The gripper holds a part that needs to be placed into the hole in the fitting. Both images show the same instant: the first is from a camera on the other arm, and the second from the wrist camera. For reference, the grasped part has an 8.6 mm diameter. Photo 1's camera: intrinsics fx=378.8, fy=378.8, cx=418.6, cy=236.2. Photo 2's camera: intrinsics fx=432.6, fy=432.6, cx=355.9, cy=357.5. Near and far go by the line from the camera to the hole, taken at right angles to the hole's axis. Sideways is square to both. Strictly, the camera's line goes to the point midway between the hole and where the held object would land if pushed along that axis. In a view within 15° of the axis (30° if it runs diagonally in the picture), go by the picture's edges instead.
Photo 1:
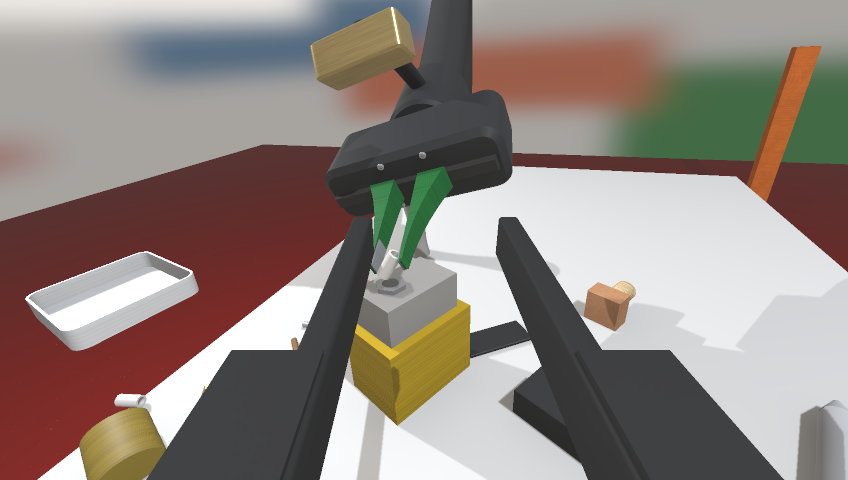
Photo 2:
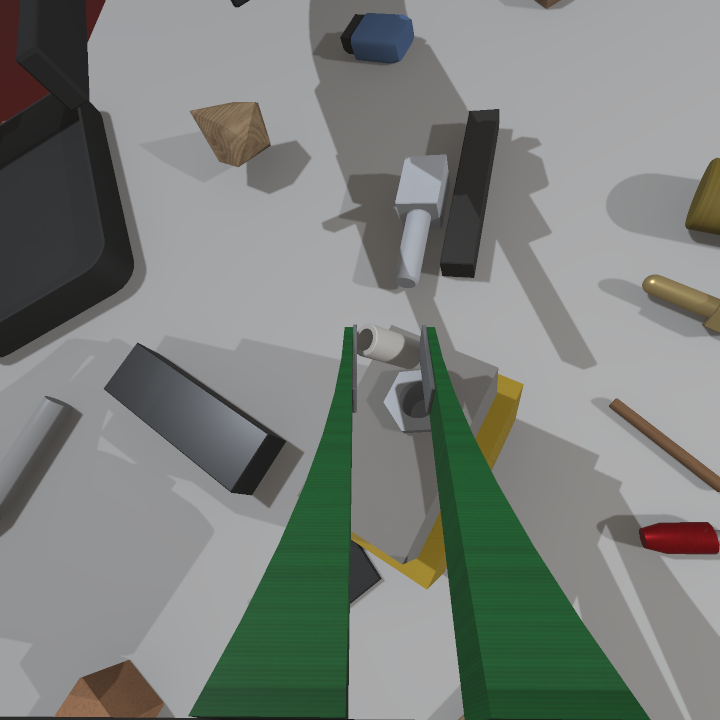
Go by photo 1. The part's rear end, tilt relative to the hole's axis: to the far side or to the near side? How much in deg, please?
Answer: Near side, 11°
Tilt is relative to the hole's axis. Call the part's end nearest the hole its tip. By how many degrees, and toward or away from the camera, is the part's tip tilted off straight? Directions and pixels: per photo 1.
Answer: 11 degrees, away from the camera.
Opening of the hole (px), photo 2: (418, 399)
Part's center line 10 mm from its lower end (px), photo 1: (390, 263)
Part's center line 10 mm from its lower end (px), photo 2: (385, 346)
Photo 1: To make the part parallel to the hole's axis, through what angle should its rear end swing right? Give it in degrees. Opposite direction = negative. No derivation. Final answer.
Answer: -30
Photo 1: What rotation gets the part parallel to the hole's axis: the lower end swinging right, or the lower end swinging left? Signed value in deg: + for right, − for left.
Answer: +30
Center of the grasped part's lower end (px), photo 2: (410, 354)
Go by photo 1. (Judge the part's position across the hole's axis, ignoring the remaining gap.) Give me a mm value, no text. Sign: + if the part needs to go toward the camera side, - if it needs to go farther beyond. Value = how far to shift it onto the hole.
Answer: -9
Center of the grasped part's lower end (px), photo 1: (383, 274)
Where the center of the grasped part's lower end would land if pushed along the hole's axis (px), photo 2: (417, 367)
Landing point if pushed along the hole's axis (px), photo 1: (384, 291)
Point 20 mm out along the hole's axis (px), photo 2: (406, 378)
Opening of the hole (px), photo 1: (390, 282)
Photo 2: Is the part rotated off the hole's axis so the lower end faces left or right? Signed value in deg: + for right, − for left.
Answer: +30
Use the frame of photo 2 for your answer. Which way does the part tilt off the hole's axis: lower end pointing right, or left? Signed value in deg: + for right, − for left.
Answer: +30
